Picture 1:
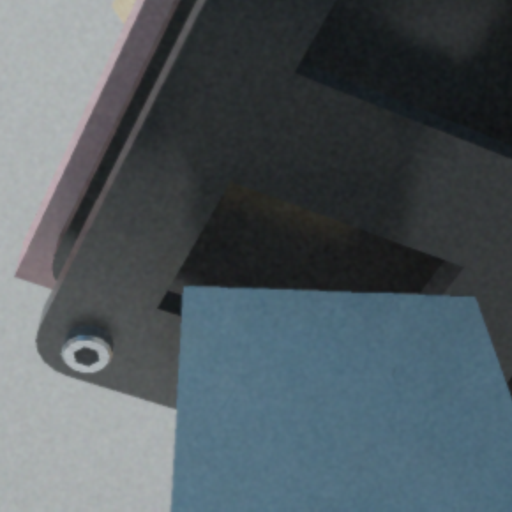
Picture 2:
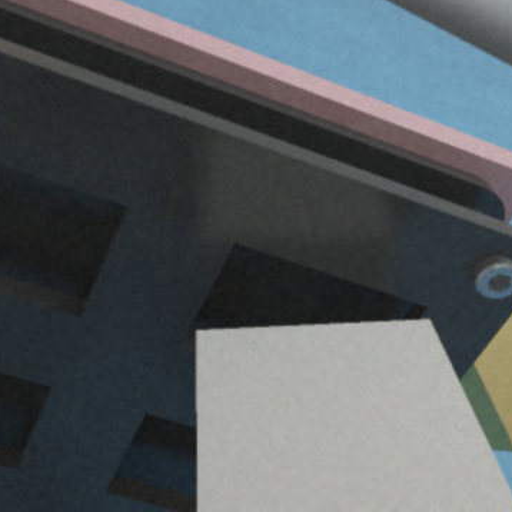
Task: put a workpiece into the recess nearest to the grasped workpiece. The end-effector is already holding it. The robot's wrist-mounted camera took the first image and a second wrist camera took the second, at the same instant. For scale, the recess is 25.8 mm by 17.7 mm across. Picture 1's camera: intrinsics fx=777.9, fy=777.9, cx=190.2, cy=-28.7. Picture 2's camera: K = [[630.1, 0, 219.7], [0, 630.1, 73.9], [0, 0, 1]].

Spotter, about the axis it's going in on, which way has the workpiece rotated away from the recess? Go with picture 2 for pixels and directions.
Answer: Counterclockwise
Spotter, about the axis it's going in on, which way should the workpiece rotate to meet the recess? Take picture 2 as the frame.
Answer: Clockwise
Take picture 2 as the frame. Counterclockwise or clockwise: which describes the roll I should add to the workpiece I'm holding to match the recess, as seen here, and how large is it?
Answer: Clockwise, 24°.
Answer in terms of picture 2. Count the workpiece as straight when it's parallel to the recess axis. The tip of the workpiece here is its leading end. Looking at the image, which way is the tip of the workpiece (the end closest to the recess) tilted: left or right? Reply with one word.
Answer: left
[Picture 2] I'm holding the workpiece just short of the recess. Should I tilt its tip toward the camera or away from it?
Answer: Toward the camera.
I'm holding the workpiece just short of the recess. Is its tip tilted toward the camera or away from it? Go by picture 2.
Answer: Away from the camera.
